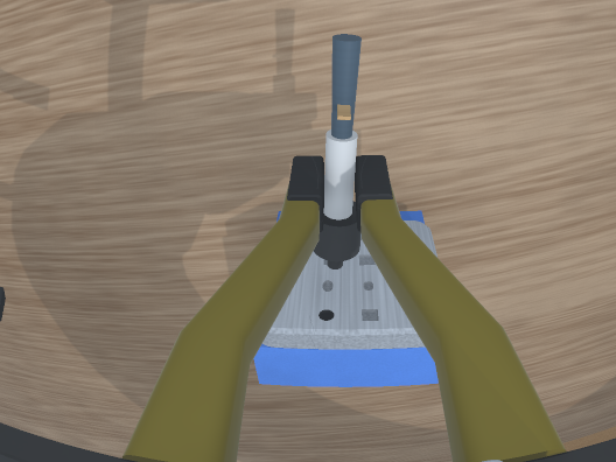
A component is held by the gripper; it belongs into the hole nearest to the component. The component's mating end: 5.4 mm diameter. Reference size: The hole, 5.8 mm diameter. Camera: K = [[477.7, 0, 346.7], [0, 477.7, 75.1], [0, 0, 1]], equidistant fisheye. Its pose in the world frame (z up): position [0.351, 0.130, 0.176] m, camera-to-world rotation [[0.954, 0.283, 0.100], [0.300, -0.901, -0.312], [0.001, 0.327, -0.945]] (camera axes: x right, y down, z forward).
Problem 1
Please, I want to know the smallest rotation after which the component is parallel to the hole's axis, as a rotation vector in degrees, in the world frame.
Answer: [0, 0, 3]
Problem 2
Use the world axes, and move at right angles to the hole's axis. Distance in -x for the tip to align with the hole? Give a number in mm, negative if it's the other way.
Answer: 3.4
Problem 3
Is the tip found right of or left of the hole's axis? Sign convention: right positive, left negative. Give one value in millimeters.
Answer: 3.5
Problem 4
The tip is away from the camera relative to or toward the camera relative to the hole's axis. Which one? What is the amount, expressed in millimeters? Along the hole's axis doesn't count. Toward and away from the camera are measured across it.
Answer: toward, 0.4 mm
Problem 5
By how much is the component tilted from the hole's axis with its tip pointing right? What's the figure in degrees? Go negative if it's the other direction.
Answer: -3
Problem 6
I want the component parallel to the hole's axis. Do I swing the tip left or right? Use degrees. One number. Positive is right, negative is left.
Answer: 3
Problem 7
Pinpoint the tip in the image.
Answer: x=334, y=264
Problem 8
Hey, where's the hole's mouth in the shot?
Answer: x=326, y=315
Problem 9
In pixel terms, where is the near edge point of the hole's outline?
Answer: x=326, y=320
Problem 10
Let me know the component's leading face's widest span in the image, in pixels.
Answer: 16 px
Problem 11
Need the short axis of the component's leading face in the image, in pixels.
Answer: 10 px
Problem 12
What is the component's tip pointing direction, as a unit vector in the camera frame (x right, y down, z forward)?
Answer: [-0.05, 0.94, 0.33]
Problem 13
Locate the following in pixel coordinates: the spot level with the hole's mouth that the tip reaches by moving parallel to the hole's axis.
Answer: x=336, y=315
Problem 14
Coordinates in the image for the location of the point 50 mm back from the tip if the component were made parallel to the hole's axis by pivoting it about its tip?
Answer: x=332, y=132
